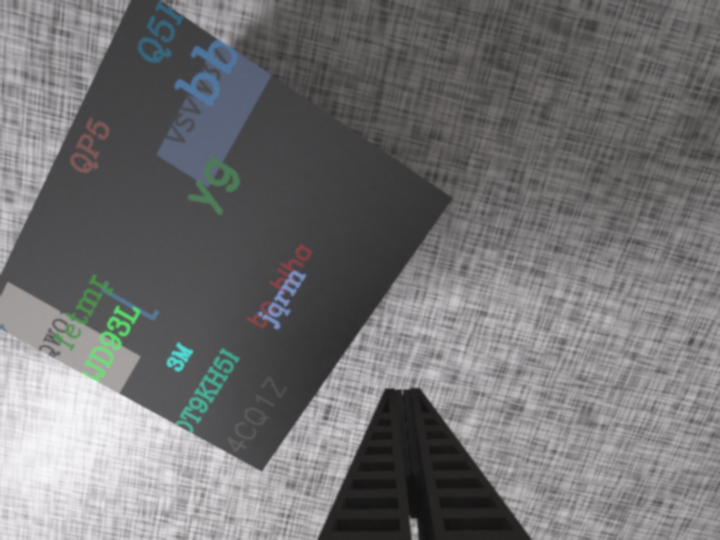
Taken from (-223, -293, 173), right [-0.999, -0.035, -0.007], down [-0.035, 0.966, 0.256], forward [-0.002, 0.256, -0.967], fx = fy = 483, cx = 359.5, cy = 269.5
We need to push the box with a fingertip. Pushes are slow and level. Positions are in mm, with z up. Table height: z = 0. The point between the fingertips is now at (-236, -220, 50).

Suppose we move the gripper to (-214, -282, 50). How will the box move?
It slides, and turns counterclockwise by about 30° (seen from above).
